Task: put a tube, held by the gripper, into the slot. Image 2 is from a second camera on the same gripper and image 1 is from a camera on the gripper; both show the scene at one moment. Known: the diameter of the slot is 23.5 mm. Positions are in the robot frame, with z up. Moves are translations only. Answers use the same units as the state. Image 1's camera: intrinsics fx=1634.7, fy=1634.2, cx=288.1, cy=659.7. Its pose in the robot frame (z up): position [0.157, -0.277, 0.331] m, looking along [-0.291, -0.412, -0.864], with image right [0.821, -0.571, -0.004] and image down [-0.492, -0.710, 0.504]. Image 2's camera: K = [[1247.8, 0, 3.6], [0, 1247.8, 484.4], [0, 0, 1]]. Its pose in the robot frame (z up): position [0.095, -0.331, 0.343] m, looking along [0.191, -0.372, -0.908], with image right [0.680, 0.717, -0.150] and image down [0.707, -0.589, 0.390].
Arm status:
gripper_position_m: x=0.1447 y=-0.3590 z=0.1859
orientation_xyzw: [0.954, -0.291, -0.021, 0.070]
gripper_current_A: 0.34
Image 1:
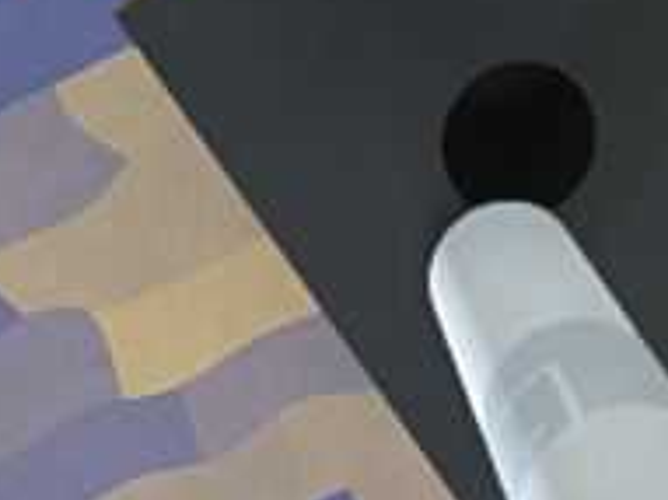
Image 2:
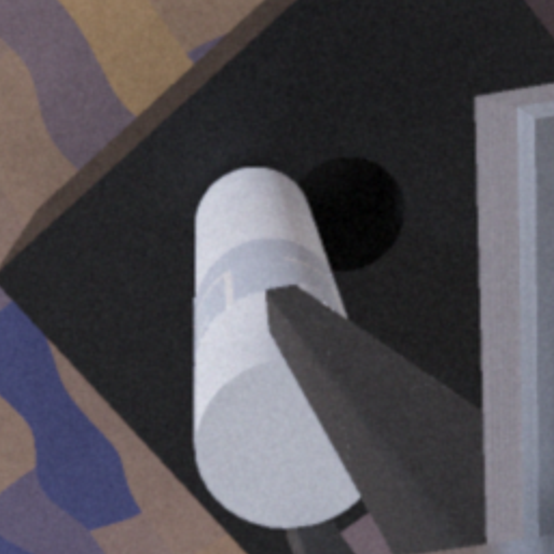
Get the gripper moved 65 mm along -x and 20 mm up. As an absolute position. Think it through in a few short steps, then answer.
Now at x=0.1447 y=-0.3590 z=0.1859
Move by x=-0.0650 y=0.0000 z=0.0200
x: 0.1447 - 0.0650 = 0.0797
y: -0.3590 + 0.0000 = -0.3590
z: 0.1859 + 0.0200 = 0.2059
=> x=0.0797 y=-0.3590 z=0.2059

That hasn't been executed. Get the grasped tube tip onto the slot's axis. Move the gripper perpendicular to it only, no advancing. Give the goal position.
x=0.1568 y=-0.3447 z=0.1859

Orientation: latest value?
[0.954, -0.291, -0.021, 0.070]
